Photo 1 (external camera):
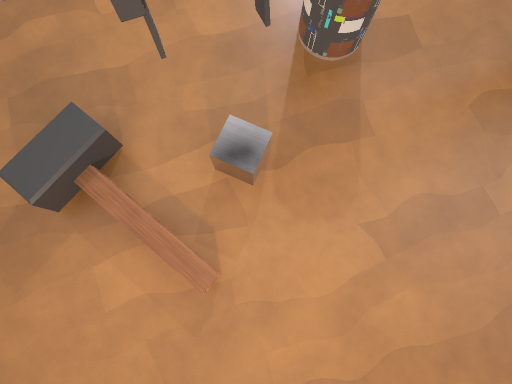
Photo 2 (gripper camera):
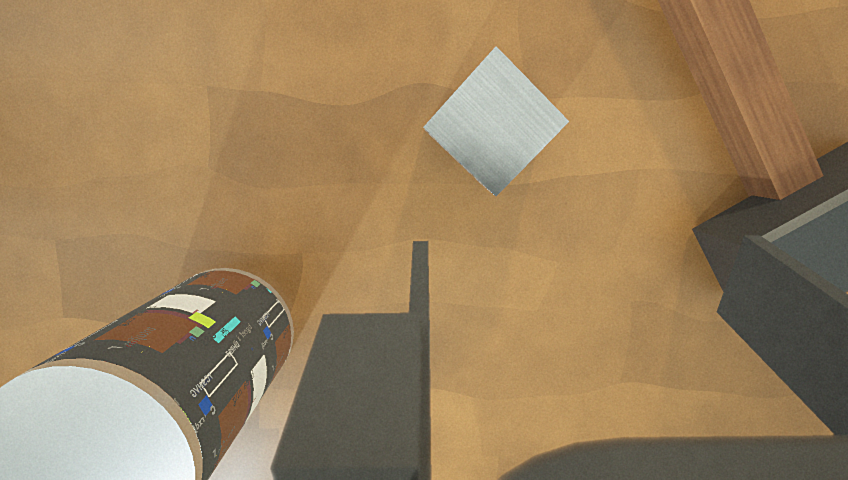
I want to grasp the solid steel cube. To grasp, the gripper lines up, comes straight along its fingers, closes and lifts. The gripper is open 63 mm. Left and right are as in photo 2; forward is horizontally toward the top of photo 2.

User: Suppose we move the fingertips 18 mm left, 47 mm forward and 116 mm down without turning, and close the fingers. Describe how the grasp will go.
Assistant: A finger hits the solid steel cube on the way in.

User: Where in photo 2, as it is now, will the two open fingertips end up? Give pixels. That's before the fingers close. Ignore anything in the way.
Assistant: [389, 98] and [529, 95]
